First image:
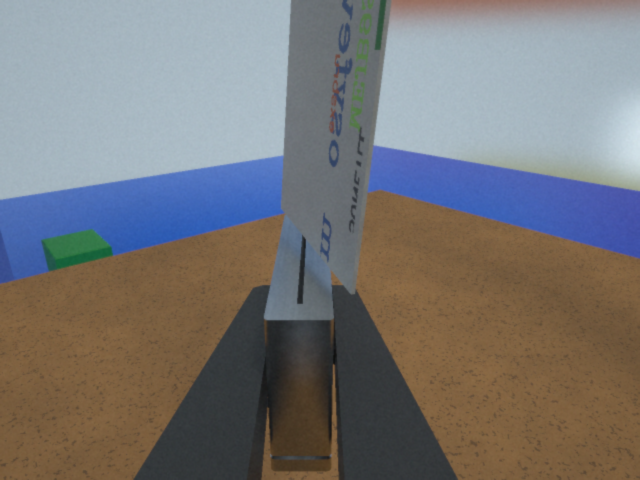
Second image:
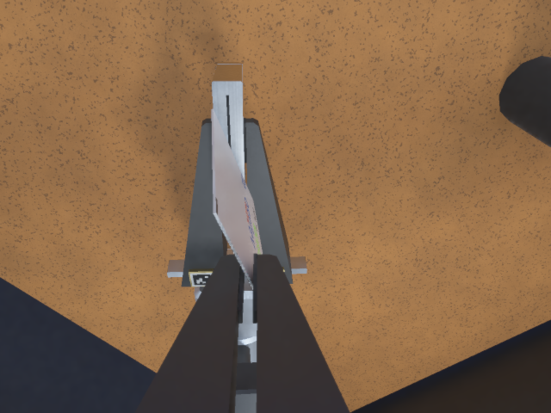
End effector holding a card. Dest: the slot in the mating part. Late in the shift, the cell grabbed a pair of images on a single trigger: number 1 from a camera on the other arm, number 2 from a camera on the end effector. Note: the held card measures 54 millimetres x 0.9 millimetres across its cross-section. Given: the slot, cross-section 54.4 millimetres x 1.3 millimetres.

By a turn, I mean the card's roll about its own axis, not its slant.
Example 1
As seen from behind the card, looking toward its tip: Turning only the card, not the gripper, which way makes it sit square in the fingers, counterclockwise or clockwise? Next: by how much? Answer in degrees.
Clockwise, 19°

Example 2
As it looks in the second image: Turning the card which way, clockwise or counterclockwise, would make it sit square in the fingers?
Clockwise

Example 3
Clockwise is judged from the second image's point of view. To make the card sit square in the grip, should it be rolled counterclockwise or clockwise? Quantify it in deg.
Clockwise, 19°

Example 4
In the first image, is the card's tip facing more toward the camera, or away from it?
Away
